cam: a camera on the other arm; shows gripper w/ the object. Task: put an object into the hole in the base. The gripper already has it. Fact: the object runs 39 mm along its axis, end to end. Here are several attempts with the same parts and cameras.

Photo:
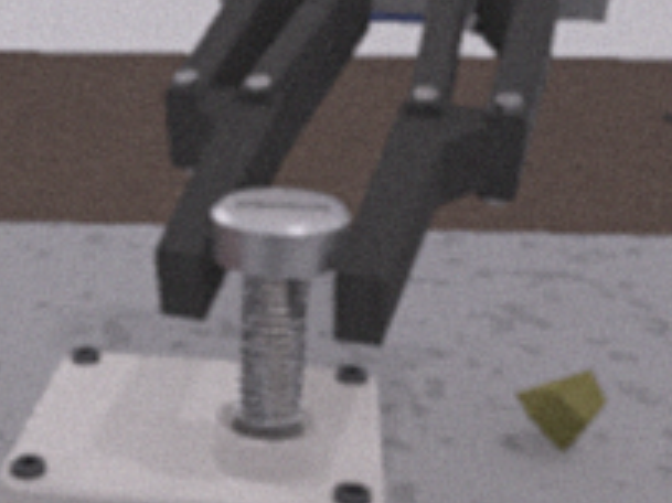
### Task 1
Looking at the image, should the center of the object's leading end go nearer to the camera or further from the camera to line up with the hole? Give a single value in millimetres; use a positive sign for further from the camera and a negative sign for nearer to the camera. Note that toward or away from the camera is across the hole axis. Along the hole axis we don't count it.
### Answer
0.0
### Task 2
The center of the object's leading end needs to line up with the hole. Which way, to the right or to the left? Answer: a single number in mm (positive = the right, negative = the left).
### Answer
0.0
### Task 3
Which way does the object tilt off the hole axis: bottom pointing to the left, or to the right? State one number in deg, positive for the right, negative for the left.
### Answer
0
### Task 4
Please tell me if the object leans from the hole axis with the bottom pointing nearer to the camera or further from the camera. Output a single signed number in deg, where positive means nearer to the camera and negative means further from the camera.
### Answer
0
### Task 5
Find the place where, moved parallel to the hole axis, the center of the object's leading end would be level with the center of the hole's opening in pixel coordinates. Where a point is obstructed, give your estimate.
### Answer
(267,418)

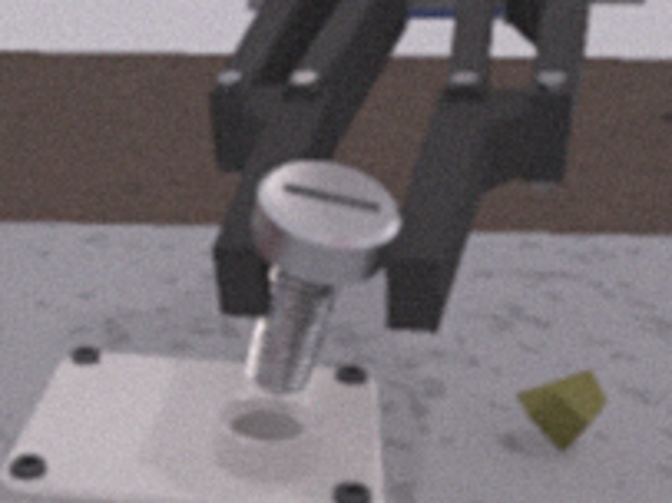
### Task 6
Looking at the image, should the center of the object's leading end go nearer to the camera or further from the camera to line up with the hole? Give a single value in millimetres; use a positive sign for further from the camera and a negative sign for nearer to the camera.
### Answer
-4.4
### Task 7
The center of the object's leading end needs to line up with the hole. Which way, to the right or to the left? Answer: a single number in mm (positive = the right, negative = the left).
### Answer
-1.2
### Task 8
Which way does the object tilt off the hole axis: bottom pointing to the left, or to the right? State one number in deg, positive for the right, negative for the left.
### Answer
-10
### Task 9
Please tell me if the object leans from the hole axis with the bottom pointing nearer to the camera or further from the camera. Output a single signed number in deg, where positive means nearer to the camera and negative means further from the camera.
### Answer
-17
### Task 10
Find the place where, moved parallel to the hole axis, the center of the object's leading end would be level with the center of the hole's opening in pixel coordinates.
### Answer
(274,408)

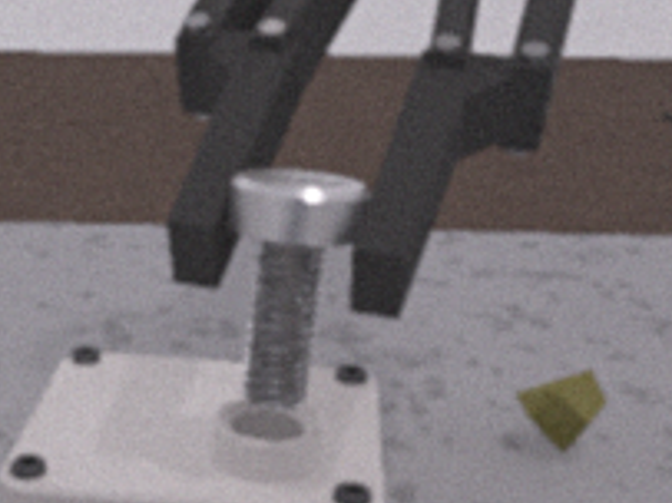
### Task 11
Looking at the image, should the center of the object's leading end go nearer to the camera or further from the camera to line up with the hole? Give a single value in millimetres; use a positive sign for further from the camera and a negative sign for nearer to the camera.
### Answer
2.8
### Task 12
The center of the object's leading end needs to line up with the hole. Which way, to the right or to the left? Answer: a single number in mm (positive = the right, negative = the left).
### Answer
-0.7
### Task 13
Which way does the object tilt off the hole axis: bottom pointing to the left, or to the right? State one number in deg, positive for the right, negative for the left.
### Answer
-3
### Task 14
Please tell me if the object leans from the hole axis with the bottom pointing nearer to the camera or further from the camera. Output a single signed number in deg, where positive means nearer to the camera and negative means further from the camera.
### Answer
7
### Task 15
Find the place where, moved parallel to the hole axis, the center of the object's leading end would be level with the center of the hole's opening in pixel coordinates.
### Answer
(271,426)

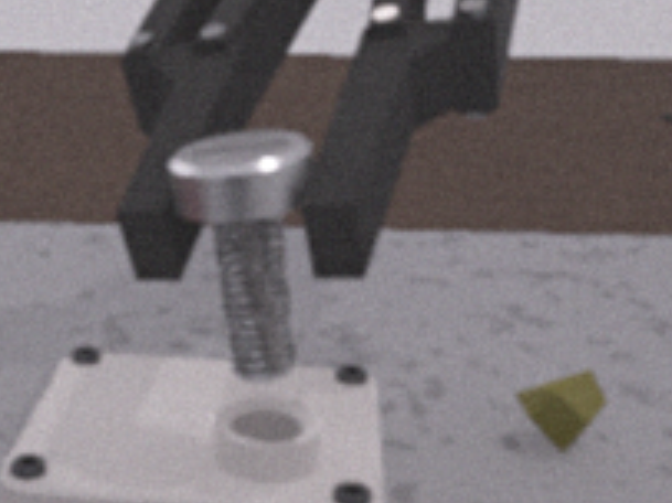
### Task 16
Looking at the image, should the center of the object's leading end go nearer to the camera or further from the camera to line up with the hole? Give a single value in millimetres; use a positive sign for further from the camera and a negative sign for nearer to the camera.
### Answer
4.4
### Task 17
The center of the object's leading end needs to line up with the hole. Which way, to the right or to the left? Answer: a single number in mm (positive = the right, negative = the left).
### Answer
1.2
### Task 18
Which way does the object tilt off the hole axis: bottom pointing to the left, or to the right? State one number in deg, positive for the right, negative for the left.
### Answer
9
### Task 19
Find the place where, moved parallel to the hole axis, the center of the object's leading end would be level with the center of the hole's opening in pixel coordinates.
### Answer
(260,429)

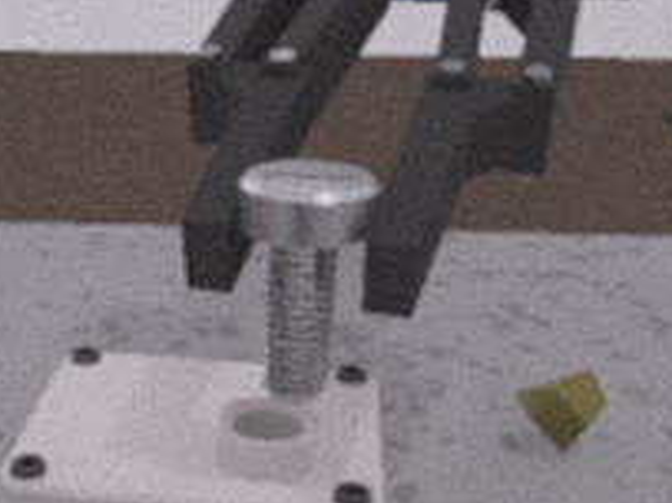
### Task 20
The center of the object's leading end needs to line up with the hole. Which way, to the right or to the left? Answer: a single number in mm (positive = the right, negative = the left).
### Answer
-4.4
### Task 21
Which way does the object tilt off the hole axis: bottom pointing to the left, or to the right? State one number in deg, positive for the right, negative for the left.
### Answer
0
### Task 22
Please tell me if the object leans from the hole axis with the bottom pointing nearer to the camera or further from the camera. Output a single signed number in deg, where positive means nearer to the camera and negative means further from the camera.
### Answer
0
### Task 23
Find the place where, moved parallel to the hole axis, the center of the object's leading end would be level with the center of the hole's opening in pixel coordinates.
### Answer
(292,419)

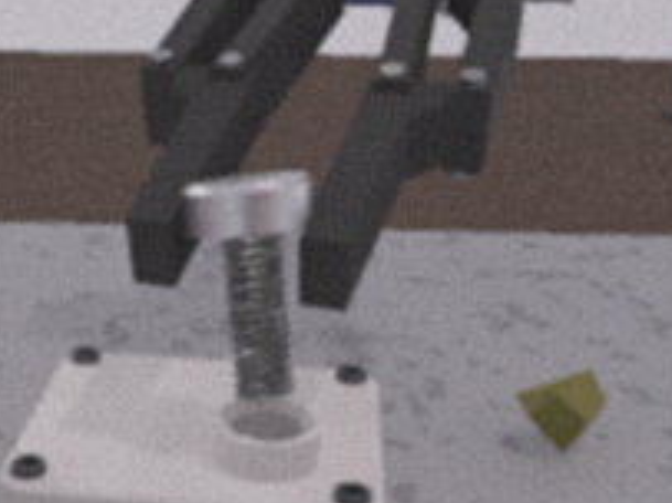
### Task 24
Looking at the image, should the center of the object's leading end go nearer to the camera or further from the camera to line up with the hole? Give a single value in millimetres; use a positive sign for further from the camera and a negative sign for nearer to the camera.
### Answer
-2.2
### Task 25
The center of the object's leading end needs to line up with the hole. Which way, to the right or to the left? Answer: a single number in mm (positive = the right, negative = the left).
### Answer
0.9
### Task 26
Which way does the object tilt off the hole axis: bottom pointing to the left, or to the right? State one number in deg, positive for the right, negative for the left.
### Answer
8
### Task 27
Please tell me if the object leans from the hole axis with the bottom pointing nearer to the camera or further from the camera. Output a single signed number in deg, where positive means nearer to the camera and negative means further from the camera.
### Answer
11
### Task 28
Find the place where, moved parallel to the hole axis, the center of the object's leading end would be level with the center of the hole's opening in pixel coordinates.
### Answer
(263,413)
